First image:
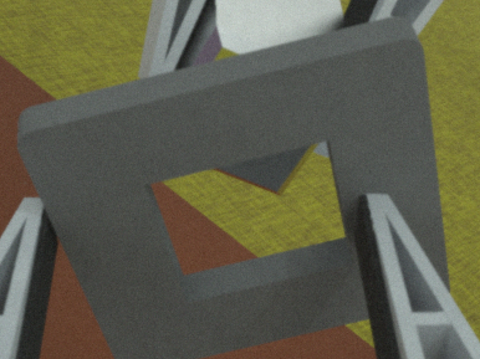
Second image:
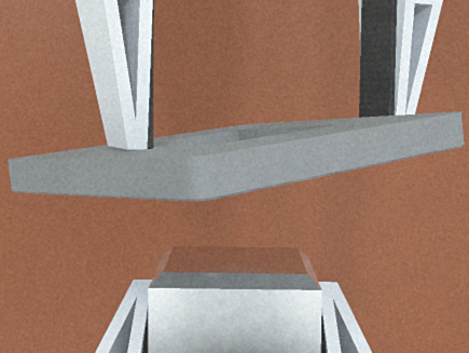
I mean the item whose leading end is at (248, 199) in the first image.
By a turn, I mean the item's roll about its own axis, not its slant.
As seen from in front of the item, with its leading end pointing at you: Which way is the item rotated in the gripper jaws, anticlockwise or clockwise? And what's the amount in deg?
Clockwise, 12°
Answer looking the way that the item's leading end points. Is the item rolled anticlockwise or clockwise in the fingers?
Anticlockwise
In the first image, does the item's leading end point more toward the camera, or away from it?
Away
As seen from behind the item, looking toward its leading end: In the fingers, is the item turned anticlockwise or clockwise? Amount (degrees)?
Anticlockwise, 12°
